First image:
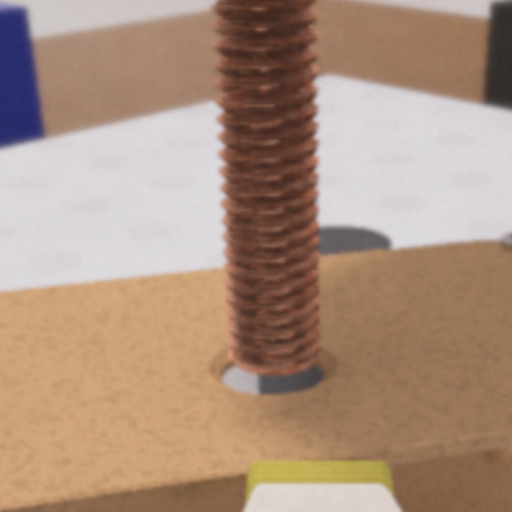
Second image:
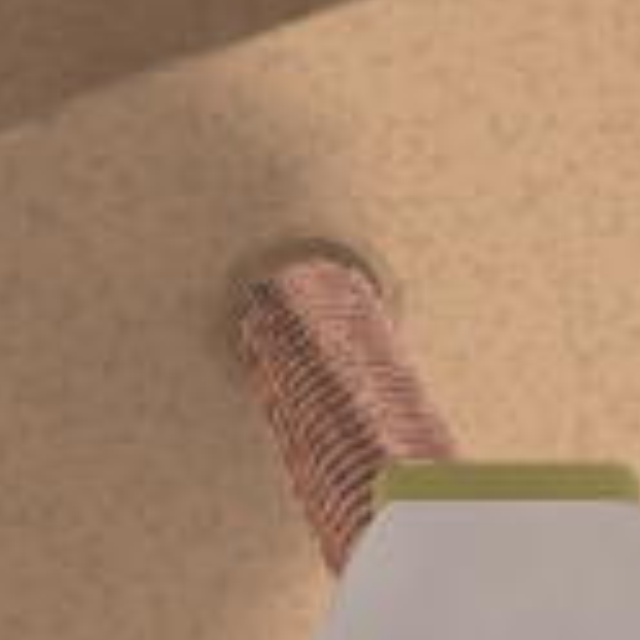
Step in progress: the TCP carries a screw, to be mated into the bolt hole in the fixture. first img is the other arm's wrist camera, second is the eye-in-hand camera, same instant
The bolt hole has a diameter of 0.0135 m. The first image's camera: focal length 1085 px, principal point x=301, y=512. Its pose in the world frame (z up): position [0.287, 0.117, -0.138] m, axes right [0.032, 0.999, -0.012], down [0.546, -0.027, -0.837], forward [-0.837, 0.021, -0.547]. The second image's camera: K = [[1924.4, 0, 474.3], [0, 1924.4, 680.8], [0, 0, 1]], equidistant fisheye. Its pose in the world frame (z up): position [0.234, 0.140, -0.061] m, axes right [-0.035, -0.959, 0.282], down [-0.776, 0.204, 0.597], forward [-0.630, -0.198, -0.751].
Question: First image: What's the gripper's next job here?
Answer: It's lined up and straight, so push it straight in.
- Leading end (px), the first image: x=274, y=356
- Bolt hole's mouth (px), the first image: x=273, y=365
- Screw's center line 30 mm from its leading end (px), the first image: x=267, y=111
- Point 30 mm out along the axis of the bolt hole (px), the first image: x=266, y=122
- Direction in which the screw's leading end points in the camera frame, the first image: [0.01, 0.84, 0.55]
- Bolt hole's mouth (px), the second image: x=306, y=317
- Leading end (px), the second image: x=307, y=322
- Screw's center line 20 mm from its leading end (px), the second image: x=365, y=445
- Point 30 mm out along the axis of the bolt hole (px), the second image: x=397, y=510
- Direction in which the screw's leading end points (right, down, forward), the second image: [-0.28, -0.60, 0.75]
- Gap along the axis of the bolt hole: 1.3 mm
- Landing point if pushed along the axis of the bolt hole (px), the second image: x=304, y=315
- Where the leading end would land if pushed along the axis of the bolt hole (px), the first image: x=274, y=365
